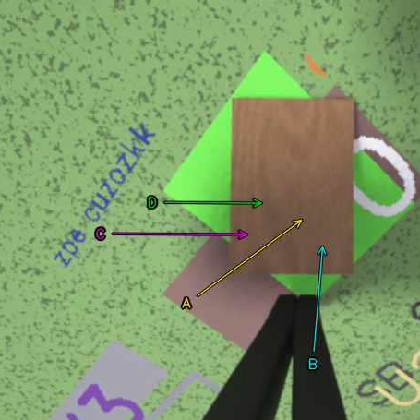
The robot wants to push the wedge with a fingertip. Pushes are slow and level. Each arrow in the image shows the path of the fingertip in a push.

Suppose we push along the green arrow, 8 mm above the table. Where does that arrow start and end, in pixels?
From (164, 202) to (261, 203)

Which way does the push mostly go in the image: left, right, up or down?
right

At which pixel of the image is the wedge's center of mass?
(294, 203)

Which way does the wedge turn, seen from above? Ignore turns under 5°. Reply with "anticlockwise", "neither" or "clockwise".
neither
